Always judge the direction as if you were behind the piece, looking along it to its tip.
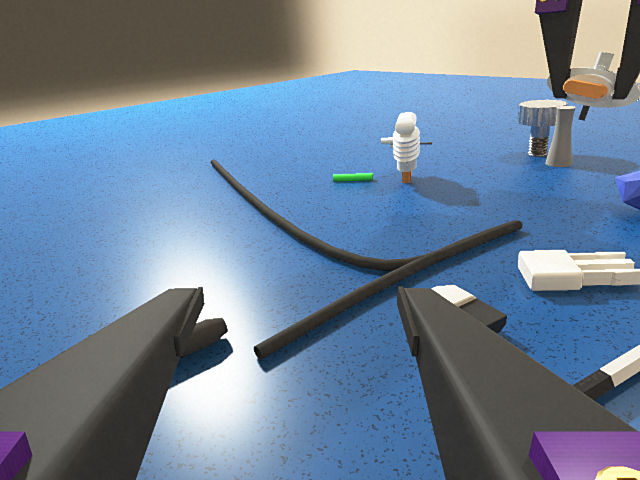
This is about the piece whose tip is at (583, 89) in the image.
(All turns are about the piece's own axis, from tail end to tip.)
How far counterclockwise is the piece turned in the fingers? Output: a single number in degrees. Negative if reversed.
+10.8
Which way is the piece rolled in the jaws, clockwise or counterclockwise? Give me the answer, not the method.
counterclockwise
